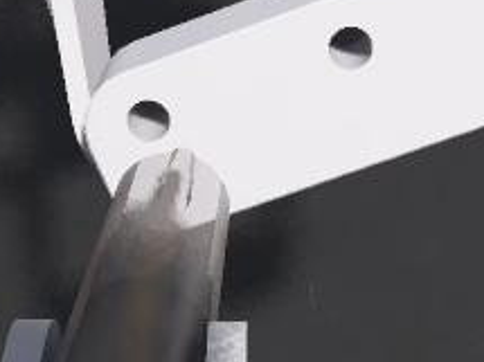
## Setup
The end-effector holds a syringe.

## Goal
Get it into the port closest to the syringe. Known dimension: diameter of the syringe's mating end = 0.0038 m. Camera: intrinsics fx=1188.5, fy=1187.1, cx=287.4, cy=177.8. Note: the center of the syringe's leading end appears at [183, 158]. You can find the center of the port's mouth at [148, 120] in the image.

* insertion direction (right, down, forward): [-0.01, -0.37, 0.93]
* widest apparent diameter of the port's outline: 44 px
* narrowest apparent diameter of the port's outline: 41 px
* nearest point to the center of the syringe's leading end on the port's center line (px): [140, 149]

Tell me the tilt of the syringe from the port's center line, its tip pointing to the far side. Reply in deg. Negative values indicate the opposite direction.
0
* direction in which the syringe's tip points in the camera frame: [0.00, -0.37, 0.93]
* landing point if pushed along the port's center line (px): [188, 129]
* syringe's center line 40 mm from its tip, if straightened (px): [152, 314]
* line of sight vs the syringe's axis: 21°
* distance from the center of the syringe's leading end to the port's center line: 5 mm
